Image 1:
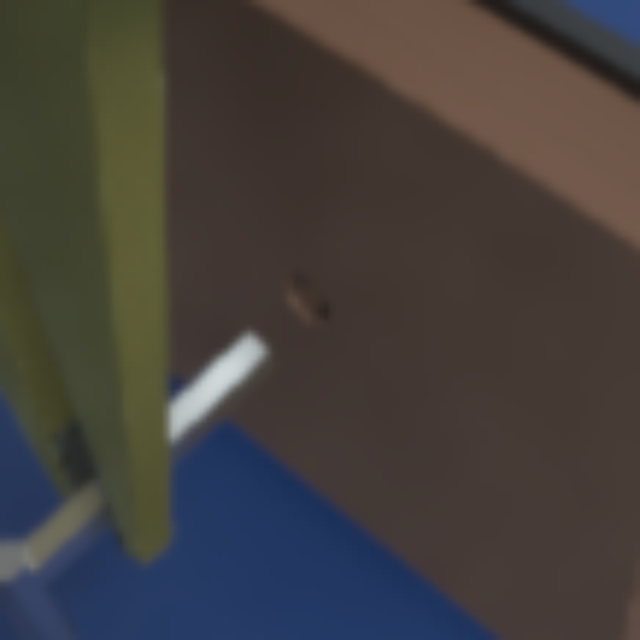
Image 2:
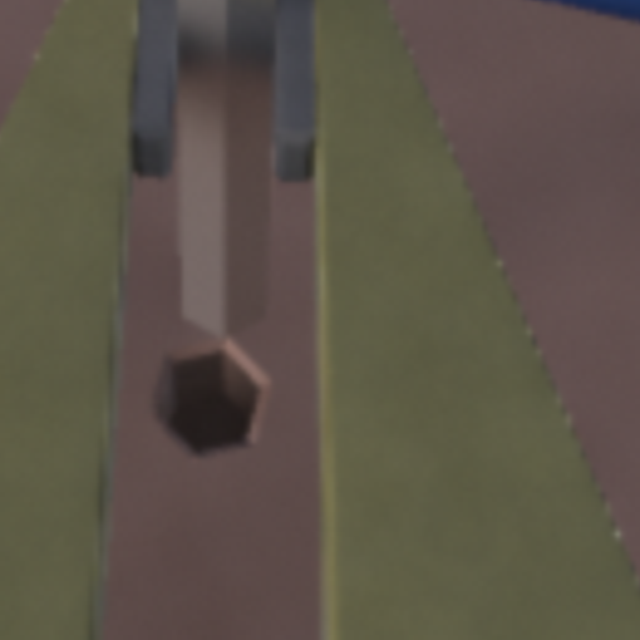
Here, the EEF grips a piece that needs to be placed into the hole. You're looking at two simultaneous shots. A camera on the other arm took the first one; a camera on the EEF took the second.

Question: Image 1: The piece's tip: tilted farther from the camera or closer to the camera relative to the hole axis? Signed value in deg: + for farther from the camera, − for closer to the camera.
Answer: -4.9
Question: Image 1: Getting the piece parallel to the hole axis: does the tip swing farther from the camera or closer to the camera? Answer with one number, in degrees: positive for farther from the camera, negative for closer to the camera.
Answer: 4.9
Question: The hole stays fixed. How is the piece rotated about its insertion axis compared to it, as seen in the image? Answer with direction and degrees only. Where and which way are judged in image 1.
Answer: counterclockwise 14.2 degrees
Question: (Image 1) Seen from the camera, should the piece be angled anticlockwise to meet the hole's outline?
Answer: No
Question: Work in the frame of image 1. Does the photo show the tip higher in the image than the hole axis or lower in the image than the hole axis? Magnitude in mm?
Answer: Lower, 1.4 mm
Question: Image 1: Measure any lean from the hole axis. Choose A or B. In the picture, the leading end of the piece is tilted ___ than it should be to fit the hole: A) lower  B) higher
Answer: B
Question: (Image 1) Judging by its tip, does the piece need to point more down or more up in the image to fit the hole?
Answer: down
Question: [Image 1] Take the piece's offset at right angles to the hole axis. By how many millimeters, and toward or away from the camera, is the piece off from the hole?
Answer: 2.5 mm away from the camera.
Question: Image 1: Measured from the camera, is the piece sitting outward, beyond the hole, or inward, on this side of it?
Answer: Outward
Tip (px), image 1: (259, 350)
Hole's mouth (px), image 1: (306, 299)
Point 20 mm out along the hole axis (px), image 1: (178, 394)
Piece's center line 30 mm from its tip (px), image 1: (72, 524)
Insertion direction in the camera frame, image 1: [0.72, -0.57, 0.40]
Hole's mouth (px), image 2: (210, 396)
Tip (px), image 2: (224, 298)
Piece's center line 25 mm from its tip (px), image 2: (226, 18)
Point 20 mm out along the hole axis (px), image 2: (209, 240)
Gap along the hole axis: 7.6 mm
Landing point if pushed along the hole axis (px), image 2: (224, 353)
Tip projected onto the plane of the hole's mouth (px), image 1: (305, 315)
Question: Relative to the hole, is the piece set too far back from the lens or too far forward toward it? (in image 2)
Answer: Too far back from the lens, 2.7 mm.
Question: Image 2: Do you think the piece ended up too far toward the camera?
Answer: No
